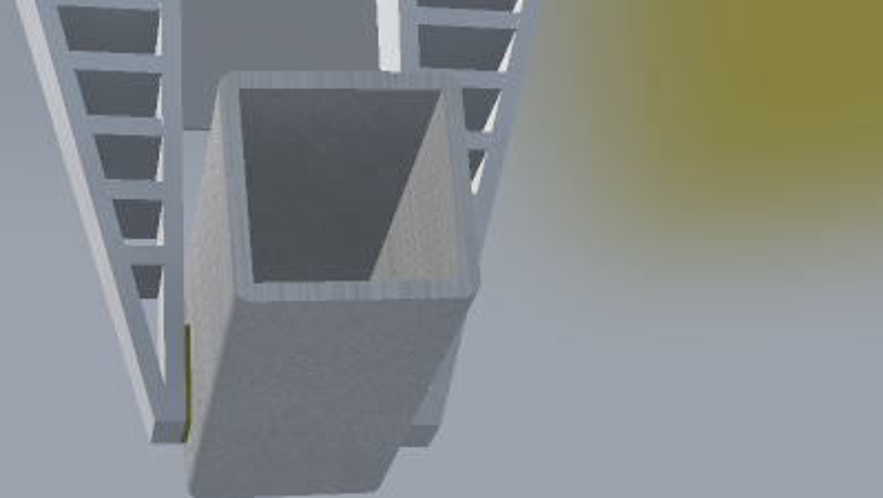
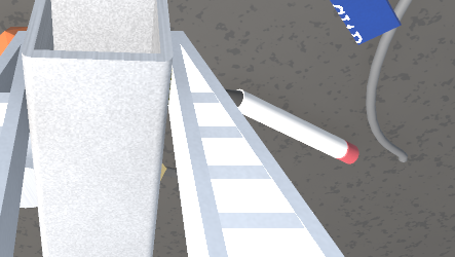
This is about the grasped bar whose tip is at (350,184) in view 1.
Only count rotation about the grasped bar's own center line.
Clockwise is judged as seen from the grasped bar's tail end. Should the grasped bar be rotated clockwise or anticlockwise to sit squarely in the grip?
Anticlockwise
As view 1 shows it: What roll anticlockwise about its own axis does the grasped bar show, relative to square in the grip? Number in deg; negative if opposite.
3
